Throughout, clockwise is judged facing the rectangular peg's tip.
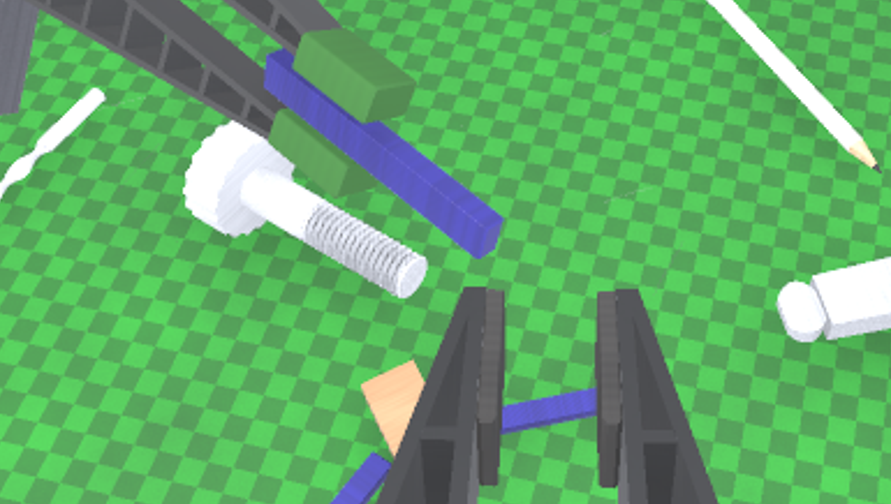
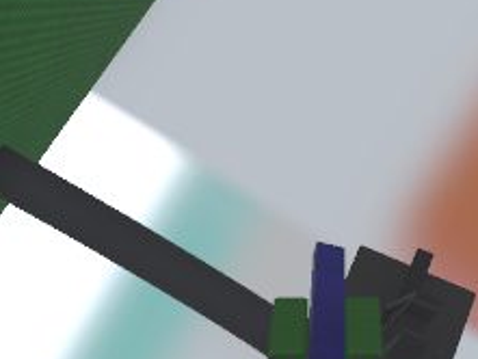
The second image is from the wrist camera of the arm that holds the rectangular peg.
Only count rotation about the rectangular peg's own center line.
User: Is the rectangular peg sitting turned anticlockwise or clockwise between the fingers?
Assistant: anticlockwise
